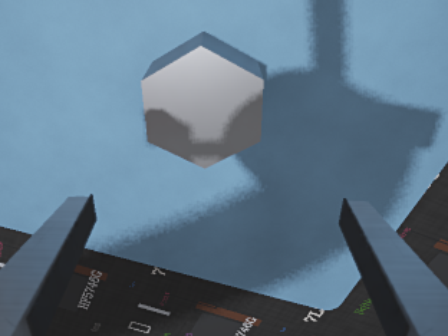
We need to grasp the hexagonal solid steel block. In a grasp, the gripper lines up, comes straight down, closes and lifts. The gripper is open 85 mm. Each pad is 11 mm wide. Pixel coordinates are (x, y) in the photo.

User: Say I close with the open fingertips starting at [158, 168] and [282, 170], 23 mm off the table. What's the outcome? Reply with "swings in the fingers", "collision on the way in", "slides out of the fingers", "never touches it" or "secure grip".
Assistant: never touches it
